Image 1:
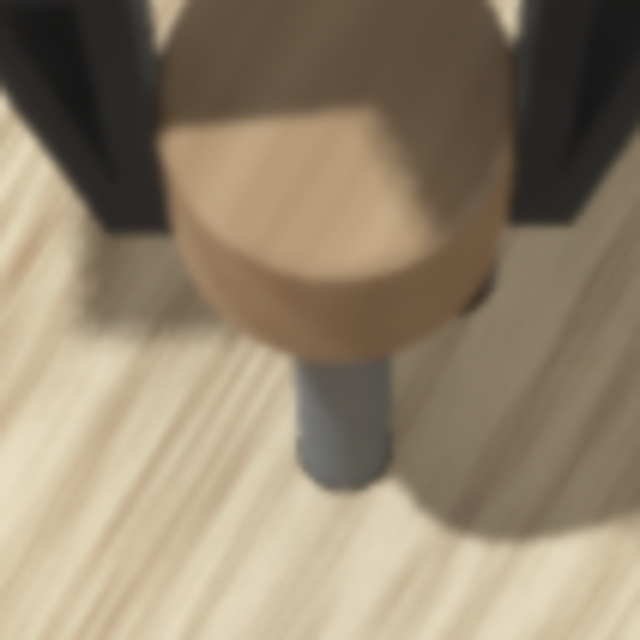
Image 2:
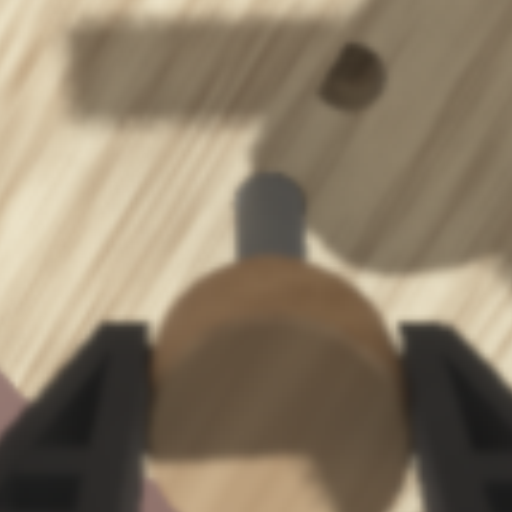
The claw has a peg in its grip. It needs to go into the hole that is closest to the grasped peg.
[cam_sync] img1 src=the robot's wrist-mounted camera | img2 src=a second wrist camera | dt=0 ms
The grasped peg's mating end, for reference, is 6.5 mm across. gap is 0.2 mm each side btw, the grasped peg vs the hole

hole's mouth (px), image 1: (344, 446)
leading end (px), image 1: (344, 442)
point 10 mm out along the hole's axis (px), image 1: (343, 365)
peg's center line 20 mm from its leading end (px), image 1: (340, 262)
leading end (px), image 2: (269, 204)
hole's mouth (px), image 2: (269, 205)
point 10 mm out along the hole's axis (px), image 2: (271, 261)
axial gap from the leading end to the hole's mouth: 0 mm
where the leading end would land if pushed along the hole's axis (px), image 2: (269, 203)
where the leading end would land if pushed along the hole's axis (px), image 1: (344, 444)
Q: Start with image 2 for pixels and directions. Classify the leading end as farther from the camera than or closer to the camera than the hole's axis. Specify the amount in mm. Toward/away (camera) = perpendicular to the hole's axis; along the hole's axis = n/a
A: 0 mm
